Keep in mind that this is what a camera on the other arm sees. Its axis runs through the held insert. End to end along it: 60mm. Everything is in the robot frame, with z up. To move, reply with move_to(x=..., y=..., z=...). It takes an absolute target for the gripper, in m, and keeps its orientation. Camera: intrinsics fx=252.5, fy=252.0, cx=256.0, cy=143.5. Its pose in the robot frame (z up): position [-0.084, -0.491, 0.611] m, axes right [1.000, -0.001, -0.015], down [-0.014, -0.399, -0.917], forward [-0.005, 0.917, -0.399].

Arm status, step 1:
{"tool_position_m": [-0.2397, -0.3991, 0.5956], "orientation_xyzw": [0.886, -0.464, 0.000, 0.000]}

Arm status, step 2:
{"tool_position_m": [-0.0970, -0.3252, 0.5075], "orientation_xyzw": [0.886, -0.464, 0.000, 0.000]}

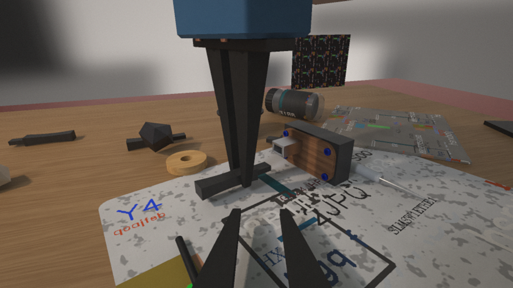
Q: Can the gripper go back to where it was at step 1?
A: move_to(x=-0.2397, y=-0.3991, z=0.5956)

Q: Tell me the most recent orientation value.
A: [0.886, -0.464, 0.000, 0.000]

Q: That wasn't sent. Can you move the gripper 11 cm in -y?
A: move_to(x=-0.0970, y=-0.4352, z=0.5075)
